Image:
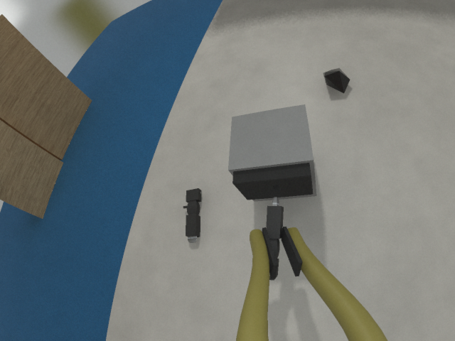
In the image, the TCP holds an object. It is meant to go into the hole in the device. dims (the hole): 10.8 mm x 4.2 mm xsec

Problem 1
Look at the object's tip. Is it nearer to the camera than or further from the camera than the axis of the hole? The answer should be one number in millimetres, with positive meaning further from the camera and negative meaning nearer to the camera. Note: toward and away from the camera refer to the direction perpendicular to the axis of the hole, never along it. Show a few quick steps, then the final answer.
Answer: Tip at (276, 197), hole at (276, 187)
Gap along the axis ≈ 7.5 mm
Pushed straight in, it lands at (275, 186)
Its miss has a component of 1.1 px nearer to the camera
Scale that way ≈ 0.58 px/mm
Offset = 1.1 / 0.58 = 1.9 mm
Answer: -1.9
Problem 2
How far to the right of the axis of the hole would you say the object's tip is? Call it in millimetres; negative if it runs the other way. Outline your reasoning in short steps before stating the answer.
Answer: Tip at (276, 197), hole at (276, 187)
Gap along the axis ≈ 7.5 mm
Pushed straight in, it lands at (275, 186)
Its miss has a component of 1.0 px to the left
Scale that way ≈ 1.5 px/mm
Offset = 1.0 / 1.5 = 0.7 mm
Answer: -0.7
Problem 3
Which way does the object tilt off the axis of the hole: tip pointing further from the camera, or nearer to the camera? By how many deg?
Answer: 15° nearer
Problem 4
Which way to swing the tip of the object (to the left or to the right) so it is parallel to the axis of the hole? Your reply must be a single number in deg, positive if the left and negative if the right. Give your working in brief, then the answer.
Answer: Tip at (276, 197)
30 mm back along its center line: (273, 243)
If it were straight, that would be at (276, 243)
The difference has a component of 2.5 px to the left
At about 1.6 px/mm, that's 2.5 / 1.6 = 1.6 mm
Its back end leans asin(1.6 / 30) = 3° that way, so its tip points to the right
Answer: 3
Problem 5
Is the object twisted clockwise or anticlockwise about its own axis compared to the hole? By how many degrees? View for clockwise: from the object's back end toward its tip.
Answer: Hard to tell from this view: probably between 29° clockwise and 3° anticlockwise. I'd look again from closer, or from another side.
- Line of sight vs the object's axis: 85°
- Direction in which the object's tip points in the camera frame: [0.06, -0.98, 0.19]
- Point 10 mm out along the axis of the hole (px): (277, 202)
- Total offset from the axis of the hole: 1.9 mm
